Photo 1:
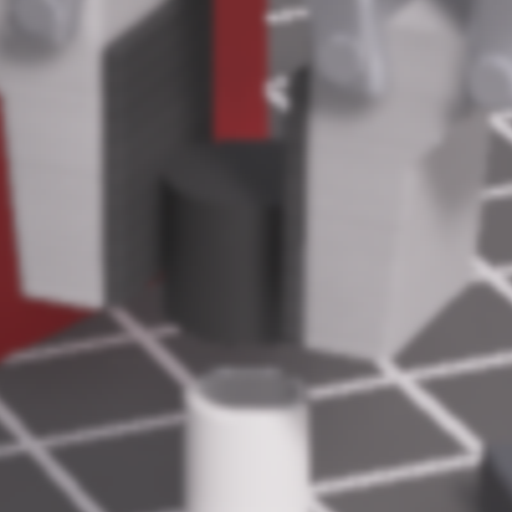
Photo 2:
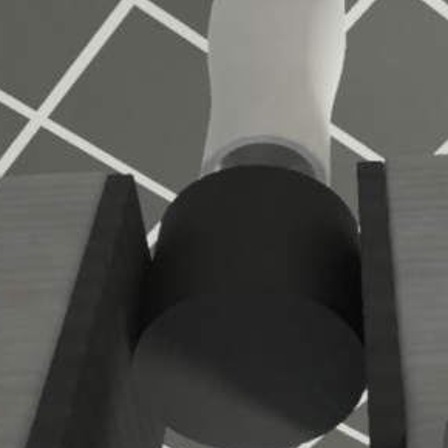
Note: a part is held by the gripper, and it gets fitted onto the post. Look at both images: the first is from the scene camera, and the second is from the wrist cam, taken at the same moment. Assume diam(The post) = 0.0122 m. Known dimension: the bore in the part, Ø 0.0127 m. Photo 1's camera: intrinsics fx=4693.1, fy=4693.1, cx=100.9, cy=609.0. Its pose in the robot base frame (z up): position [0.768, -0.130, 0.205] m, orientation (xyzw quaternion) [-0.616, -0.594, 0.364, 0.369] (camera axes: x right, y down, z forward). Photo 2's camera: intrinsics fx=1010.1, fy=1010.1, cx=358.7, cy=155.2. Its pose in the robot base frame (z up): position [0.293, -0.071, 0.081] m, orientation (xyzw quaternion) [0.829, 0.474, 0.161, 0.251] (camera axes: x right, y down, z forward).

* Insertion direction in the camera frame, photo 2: [-0.03, -0.57, 0.82]
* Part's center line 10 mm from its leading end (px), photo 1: (250, 218)
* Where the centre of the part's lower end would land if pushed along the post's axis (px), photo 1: (248, 391)
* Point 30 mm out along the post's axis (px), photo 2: (244, 442)
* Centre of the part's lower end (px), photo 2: (260, 245)
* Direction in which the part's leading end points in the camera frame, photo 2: [-0.04, -0.57, 0.82]
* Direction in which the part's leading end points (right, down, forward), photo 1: [0.00, 0.88, 0.47]
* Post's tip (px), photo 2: (265, 186)
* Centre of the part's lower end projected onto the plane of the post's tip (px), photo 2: (264, 185)
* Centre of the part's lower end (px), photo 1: (249, 311)
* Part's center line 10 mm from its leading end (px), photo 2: (254, 326)
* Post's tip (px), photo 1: (247, 391)
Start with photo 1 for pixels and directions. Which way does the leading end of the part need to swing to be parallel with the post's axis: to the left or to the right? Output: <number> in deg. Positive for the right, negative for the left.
0.4
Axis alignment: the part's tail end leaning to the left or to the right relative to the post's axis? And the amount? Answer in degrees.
0.4° right
